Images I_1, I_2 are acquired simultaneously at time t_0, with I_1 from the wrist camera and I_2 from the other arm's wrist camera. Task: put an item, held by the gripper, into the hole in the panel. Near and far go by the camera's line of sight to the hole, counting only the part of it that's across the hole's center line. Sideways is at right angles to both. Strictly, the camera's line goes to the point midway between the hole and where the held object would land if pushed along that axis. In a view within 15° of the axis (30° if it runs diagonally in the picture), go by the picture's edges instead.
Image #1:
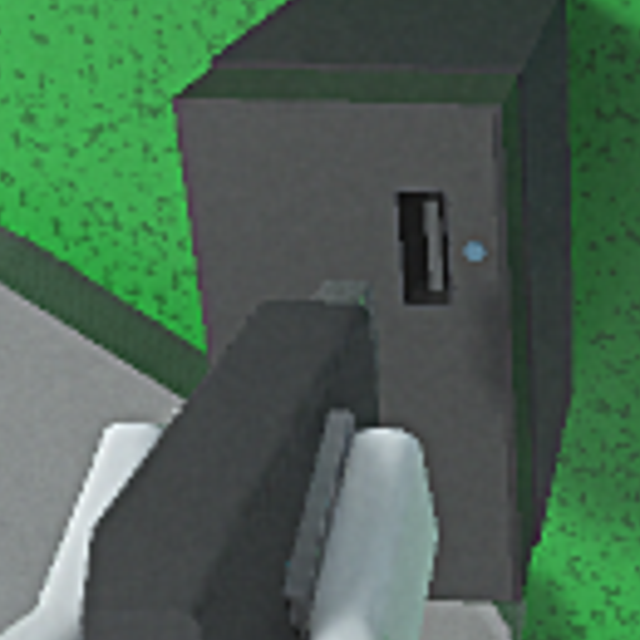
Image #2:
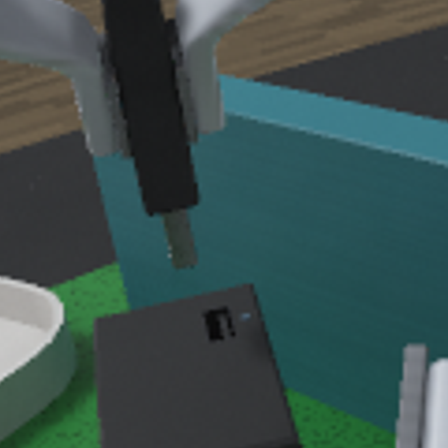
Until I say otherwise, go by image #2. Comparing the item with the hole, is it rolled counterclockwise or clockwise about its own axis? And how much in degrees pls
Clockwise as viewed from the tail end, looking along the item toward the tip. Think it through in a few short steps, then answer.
Across its tip, its midline runs from x=171, y=257 to x=196, y=251
Matched to the hole, that would run from x=171, y=257 to x=196, y=251
So it's rolled about 0°
Final answer: 0°
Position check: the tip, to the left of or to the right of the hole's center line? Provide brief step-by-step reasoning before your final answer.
Tip at x=183, y=254, hole at x=219, y=324
Gap along the axis ≈ 16.7 mm
Pushed straight in, it lands at x=202, y=335
Its miss has a component of 18.9 px left
Scale that way ≈ 5.39 px/mm
Offset = 18.9 / 5.39 = 3.5 mm
Final answer: Left
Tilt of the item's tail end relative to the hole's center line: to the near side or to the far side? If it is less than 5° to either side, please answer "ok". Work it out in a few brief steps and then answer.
If it were straight, the item would be seen about 65° from end-on
It's seen about 66° from end-on
Its tail end leans 66 - 65 = 1° to the far side, so its tip points to the near side
Final answer: ok
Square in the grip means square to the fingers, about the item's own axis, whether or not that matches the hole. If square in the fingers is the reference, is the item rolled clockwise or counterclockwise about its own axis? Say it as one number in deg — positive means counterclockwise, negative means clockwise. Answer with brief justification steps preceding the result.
Across its tip, its midline runs from x=171, y=257 to x=196, y=251
Square in the fingers, that would run from x=171, y=257 to x=196, y=251
So it's rolled about 0°
Final answer: 0
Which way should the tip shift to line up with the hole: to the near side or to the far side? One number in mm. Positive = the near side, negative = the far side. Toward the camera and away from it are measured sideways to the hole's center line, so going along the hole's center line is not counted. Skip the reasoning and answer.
-2.7
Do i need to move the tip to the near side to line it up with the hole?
No
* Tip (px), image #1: x=355, y=340
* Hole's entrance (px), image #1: x=424, y=249
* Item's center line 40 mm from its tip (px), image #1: x=222, y=577
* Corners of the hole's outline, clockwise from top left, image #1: x=396, y=190, x=444, y=192, x=451, y=305, x=404, y=304
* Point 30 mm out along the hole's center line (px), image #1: x=358, y=376
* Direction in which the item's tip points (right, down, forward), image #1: [0.03, -0.44, 0.90]
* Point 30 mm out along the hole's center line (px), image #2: x=187, y=176
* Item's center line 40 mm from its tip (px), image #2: x=138, y=40
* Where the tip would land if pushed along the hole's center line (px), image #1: x=391, y=273
